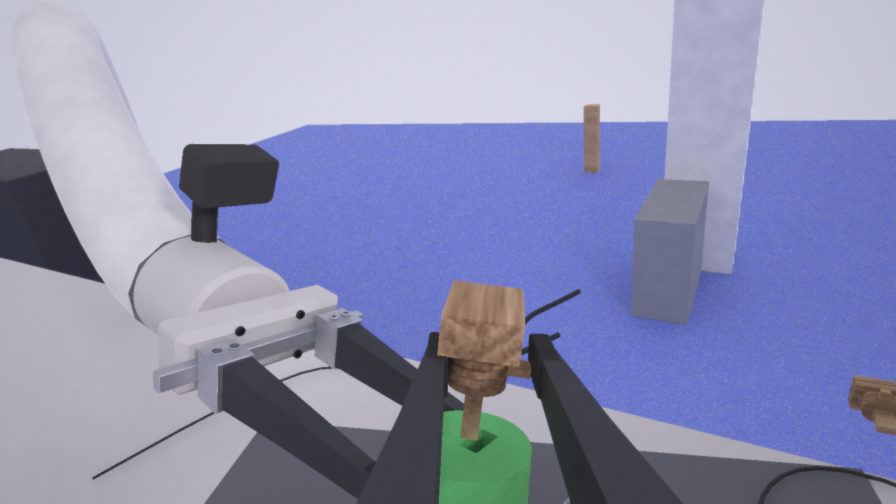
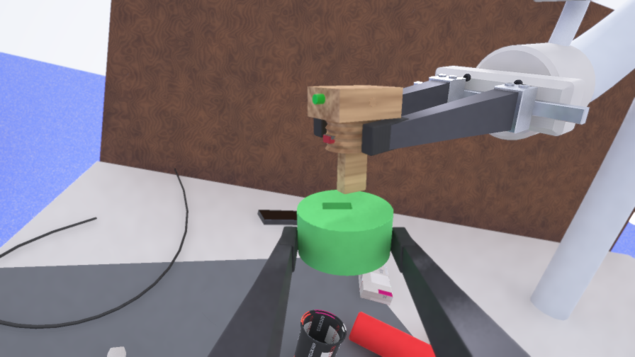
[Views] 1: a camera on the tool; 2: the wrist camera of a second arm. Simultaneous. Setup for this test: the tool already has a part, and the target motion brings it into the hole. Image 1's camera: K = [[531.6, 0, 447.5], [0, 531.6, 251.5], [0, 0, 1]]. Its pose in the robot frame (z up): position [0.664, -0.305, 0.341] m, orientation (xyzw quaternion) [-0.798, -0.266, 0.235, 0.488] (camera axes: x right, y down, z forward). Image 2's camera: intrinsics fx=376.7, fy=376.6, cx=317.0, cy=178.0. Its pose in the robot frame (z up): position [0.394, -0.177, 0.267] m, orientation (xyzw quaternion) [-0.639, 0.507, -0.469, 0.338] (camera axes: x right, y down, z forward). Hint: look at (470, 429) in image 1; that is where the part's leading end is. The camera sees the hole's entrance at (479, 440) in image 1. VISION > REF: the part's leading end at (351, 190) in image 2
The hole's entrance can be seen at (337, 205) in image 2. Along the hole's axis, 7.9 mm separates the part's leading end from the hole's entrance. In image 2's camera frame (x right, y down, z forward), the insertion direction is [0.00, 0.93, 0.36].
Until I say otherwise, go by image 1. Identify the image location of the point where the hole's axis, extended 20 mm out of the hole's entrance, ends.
(481, 390)

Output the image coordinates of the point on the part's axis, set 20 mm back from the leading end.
(476, 378)

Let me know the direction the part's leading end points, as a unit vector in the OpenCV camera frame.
[-0.09, 0.96, 0.27]

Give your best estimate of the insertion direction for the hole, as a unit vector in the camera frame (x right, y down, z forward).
[-0.03, 0.98, 0.22]

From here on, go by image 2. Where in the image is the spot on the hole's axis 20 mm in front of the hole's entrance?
(337, 167)

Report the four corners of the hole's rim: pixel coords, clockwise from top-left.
(322, 202), (351, 202), (352, 209), (322, 209)

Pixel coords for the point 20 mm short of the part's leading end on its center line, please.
(352, 149)

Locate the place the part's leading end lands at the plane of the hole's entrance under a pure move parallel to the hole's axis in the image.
(350, 205)

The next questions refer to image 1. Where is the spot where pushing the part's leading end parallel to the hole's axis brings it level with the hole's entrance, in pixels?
(469, 449)

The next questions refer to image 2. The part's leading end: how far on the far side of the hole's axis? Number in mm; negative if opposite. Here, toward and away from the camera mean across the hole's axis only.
1.0

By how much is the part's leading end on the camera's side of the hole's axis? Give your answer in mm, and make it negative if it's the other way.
-1.0

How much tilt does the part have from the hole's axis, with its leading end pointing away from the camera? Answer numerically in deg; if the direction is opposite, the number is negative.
-5

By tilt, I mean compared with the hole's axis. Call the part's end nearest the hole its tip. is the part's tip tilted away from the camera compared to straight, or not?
no

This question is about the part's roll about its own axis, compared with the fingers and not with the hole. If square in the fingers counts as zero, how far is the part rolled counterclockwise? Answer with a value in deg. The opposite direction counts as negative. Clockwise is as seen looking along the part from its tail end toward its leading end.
-6

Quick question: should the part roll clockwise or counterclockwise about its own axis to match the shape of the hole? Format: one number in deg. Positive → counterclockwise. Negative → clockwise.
-32

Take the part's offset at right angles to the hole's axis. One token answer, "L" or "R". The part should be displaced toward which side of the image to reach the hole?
L

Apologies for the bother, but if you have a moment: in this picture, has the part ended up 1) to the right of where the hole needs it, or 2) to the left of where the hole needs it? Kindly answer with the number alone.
1
